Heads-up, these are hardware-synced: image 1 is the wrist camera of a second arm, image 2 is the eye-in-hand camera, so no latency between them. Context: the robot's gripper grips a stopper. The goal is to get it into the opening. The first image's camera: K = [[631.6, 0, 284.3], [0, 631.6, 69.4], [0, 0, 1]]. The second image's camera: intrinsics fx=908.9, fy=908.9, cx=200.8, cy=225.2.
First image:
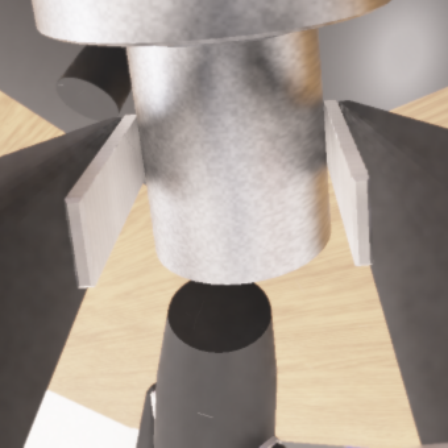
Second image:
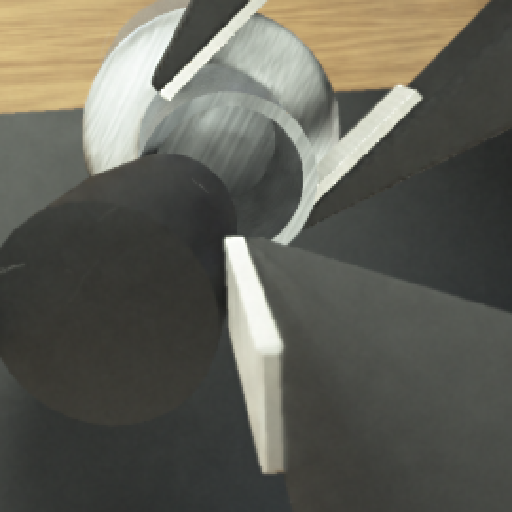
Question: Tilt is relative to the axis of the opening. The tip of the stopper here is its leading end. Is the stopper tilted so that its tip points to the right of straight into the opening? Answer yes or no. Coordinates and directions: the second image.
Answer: yes
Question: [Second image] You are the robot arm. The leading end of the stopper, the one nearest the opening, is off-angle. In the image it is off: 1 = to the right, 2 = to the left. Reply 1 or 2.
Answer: 1
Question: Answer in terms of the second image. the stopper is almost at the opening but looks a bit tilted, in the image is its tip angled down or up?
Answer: its tip is angled up.
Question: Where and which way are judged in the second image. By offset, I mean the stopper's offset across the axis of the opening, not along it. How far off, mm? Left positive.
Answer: 11.4 mm
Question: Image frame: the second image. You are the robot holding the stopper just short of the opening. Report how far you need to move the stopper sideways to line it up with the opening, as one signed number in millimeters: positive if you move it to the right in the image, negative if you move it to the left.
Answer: +11.4 mm
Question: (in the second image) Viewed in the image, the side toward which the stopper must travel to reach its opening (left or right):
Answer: Right
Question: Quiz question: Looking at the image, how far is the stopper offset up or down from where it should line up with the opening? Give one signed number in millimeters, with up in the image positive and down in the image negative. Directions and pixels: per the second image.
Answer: -0.8 mm
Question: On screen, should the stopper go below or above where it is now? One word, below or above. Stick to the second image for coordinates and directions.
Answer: above
